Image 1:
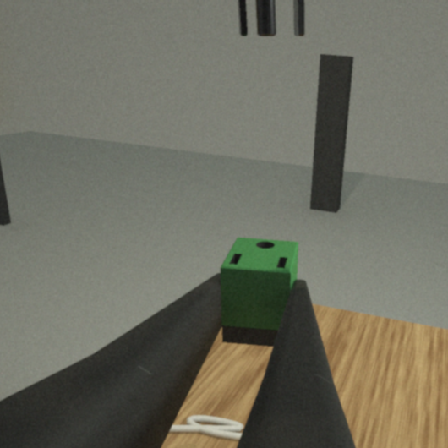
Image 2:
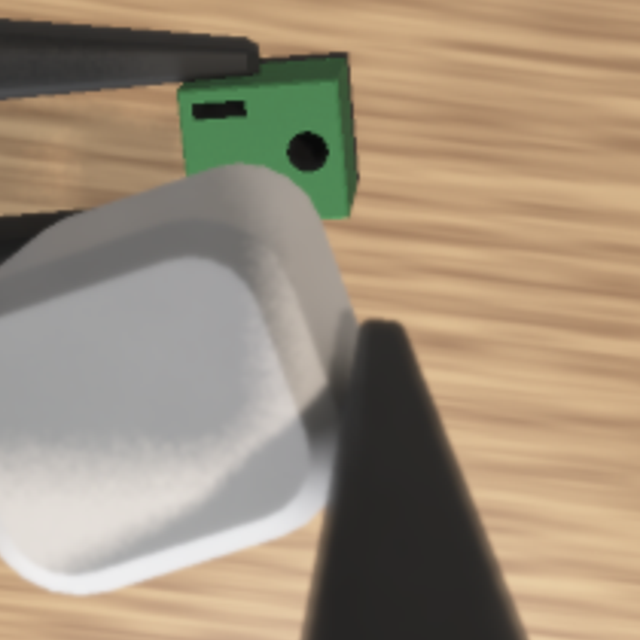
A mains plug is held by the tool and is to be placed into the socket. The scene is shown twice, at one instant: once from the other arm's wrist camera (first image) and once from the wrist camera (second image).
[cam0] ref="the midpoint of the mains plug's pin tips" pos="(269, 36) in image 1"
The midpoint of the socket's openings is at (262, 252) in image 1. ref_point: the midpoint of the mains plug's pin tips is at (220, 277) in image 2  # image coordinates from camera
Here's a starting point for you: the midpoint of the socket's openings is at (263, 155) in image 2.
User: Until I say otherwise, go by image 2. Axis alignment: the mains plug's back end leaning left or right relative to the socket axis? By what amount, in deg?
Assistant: 0.2° left
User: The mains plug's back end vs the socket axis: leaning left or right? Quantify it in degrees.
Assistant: 0.2° left
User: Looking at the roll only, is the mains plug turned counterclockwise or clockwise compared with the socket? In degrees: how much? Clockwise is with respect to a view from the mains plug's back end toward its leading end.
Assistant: 14.7° counterclockwise
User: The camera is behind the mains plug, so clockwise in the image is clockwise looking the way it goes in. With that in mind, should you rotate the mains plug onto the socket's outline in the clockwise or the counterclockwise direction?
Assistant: Rotate it in the clockwise direction.
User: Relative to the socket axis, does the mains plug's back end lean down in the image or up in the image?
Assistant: Up
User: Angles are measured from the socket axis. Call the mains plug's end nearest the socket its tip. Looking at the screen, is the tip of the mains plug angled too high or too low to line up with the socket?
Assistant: Too low
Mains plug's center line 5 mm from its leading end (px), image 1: (268, 12)
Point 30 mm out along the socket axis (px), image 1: (263, 145)
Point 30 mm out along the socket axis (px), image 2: (234, 209)
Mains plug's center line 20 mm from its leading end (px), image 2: (189, 326)
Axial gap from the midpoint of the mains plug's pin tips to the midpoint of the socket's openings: 55.6 mm
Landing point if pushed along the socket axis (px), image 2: (276, 161)
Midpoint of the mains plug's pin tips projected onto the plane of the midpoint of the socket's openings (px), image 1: (266, 250)
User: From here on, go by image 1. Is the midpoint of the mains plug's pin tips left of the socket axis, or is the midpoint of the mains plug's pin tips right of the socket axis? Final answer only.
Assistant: Right
